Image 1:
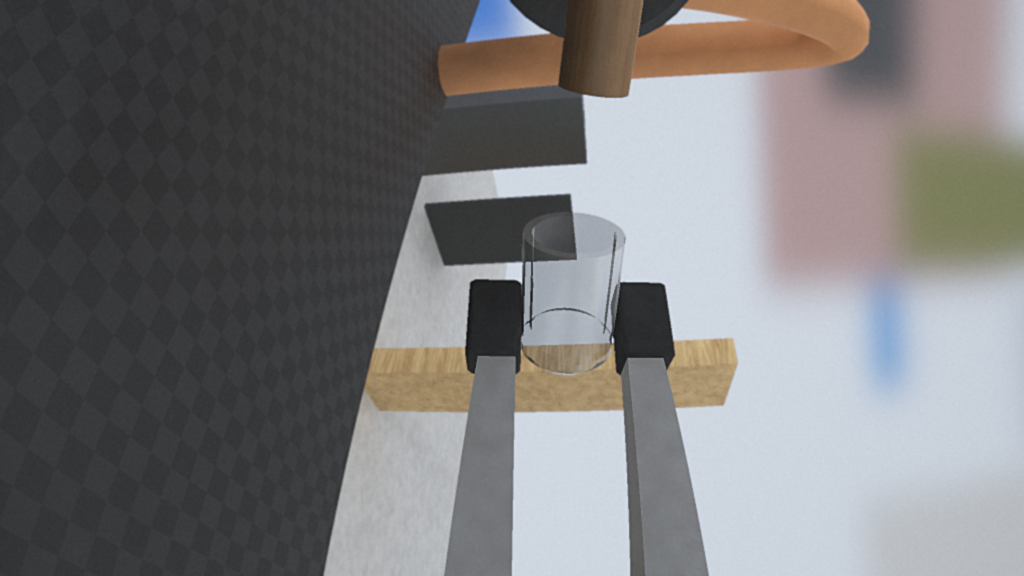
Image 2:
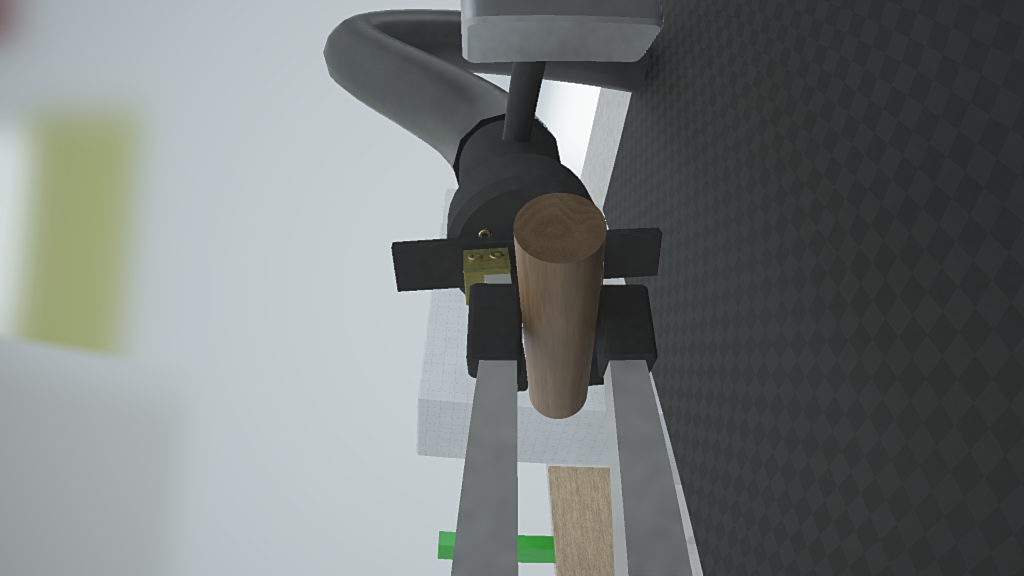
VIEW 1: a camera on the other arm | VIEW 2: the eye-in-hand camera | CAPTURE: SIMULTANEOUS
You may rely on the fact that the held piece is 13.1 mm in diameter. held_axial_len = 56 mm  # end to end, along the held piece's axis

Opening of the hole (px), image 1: x=574, y=233
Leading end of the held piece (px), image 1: x=593, y=88
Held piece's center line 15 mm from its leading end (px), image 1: x=604, y=9
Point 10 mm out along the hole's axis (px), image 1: x=578, y=174
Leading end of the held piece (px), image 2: x=558, y=392
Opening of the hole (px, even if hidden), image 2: x=558, y=343
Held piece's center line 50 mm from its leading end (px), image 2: x=559, y=253
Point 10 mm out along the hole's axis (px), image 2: x=561, y=325
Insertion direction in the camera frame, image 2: [-0.02, 0.56, 0.83]
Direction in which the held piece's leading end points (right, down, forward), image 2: [0.06, 0.56, 0.82]
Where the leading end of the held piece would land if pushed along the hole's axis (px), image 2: x=551, y=421
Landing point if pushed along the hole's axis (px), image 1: x=587, y=182
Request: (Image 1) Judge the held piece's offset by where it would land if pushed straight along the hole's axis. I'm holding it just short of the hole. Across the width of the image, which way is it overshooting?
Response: To the right.
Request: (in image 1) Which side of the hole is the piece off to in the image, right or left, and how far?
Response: Right, 1.6 mm
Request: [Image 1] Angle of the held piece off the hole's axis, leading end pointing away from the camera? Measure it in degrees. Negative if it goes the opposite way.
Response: 0.0
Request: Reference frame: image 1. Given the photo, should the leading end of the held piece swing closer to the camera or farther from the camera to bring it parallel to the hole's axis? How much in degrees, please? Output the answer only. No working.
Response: 0.0°
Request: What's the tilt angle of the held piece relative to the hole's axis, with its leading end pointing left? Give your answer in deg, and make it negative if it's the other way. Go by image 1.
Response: 4.4
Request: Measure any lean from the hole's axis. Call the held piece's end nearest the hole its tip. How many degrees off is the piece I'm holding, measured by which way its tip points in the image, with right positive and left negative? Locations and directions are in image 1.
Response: -4.4°
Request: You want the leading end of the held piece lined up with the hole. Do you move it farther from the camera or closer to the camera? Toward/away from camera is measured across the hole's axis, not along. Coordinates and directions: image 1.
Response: Closer
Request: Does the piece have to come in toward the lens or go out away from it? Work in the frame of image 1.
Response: in
